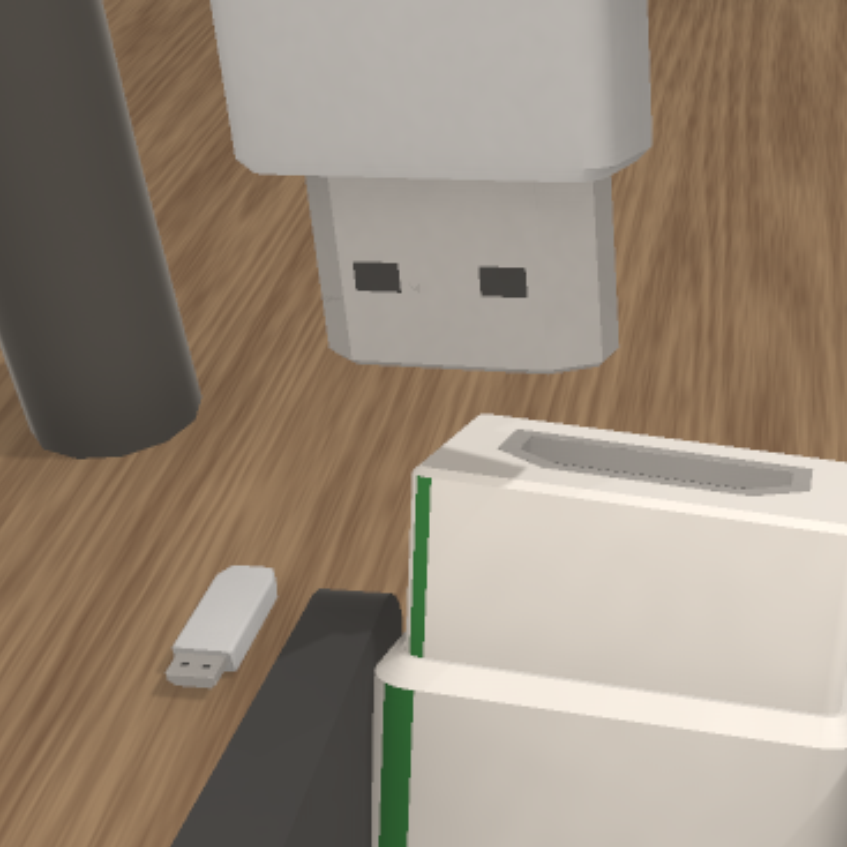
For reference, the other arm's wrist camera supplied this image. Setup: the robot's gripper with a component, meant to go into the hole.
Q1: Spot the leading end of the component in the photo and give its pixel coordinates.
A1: x=467, y=357
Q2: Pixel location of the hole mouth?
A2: x=656, y=465
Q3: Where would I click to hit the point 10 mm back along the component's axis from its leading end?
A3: x=446, y=141
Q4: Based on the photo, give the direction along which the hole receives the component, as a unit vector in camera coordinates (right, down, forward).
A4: [-0.12, 0.93, 0.35]
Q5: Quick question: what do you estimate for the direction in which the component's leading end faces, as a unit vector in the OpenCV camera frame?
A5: [0.01, 0.90, 0.44]
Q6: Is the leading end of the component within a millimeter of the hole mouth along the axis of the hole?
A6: No
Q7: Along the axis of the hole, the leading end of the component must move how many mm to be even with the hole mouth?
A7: 5.5 mm
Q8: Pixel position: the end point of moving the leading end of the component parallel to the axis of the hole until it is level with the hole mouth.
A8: x=461, y=467
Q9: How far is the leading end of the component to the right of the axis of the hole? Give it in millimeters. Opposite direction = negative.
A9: -9.9
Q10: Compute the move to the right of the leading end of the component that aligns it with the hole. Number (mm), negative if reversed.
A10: 9.9
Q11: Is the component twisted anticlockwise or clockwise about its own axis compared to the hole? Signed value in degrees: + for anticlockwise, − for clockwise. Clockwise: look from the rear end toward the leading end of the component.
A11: -7.5
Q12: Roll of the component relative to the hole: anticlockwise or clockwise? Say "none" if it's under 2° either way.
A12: Clockwise
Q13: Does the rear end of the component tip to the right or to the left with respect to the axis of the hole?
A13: Left
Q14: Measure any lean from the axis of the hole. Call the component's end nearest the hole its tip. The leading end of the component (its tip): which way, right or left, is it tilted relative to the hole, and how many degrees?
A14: Right, 7.8°
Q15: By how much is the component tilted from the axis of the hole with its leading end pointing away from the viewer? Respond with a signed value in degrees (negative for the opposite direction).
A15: 5.0
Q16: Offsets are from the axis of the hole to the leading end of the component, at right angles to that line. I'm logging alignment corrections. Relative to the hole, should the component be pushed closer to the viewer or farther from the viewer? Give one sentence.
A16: It should be pushed farther from the viewer.
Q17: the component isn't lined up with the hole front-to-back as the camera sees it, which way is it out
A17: forward, toward the camera
